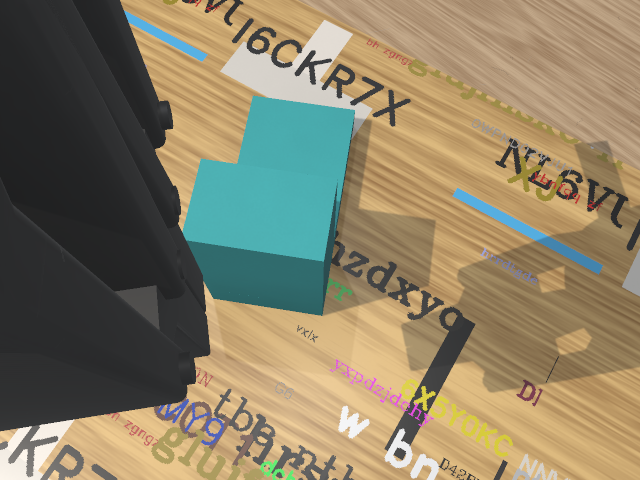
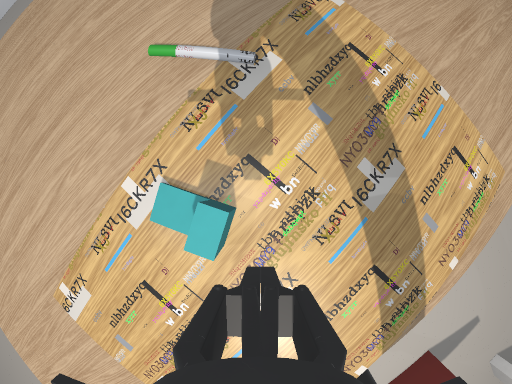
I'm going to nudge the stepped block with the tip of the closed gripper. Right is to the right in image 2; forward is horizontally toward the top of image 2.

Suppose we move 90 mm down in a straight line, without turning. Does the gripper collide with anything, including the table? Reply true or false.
false
